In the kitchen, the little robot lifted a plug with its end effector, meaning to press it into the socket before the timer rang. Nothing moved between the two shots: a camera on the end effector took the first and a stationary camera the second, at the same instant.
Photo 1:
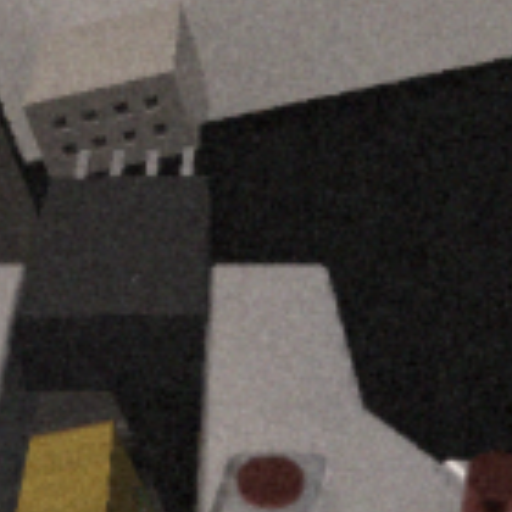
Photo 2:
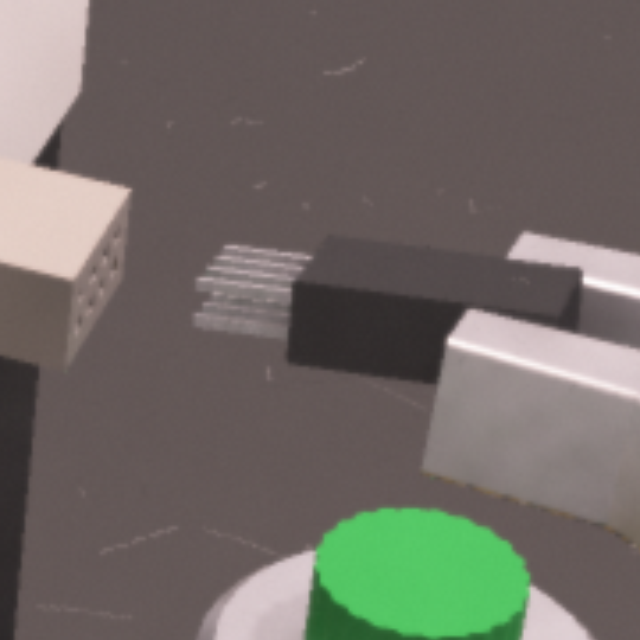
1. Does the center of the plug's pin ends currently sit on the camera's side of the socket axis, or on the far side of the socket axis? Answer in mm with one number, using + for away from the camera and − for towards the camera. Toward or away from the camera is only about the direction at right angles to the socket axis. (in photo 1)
-1

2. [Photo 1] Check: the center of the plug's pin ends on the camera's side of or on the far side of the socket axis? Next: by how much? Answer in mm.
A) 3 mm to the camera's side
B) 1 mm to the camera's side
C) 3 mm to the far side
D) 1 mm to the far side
B

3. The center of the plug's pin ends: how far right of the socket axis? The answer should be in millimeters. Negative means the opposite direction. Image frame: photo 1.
4

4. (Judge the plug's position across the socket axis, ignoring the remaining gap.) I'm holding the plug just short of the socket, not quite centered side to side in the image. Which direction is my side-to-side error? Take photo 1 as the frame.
Rightward.

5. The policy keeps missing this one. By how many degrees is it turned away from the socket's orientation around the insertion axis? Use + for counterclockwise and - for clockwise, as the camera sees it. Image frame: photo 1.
-14°

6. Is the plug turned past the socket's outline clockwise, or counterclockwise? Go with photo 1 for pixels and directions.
clockwise

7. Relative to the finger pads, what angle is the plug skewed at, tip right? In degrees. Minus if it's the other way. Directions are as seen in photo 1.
-1

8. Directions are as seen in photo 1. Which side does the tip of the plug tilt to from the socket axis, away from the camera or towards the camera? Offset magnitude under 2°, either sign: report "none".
Away

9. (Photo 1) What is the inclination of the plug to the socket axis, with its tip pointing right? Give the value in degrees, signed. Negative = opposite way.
0

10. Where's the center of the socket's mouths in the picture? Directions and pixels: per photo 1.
(110, 127)

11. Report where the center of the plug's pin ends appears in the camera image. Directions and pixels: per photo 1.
(137, 169)

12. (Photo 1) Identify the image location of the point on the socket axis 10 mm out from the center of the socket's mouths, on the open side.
(100, 177)

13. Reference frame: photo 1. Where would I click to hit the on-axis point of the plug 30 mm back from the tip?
(115, 332)

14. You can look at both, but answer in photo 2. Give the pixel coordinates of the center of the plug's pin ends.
(209, 285)

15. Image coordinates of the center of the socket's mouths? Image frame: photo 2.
(98, 279)

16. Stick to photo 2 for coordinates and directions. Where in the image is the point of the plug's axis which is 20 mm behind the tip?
(423, 314)

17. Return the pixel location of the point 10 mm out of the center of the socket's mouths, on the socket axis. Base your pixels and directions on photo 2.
(201, 305)

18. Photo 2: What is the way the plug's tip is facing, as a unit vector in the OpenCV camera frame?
[-0.94, -0.14, 0.31]

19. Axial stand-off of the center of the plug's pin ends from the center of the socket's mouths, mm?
10 mm

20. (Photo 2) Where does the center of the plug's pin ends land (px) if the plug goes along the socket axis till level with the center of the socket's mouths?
(110, 260)

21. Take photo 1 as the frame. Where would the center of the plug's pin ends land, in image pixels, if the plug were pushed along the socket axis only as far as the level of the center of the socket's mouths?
(144, 121)

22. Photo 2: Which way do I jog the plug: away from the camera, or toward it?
toward

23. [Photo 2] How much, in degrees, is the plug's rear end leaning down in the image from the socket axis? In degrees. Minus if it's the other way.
-6

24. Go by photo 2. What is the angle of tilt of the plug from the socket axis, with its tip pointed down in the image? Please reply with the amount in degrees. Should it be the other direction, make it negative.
6
